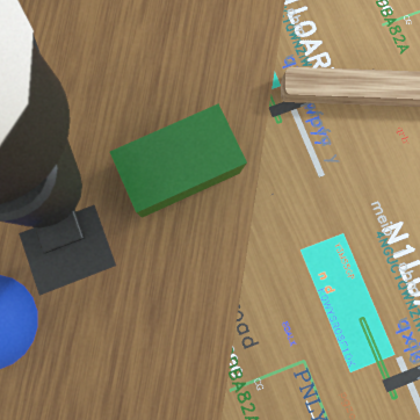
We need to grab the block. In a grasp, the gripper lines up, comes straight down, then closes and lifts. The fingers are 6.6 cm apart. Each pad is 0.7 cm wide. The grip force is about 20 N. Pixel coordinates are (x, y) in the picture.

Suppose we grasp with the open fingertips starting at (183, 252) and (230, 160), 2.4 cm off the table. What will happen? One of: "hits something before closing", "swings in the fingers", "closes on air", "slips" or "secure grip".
hits something before closing
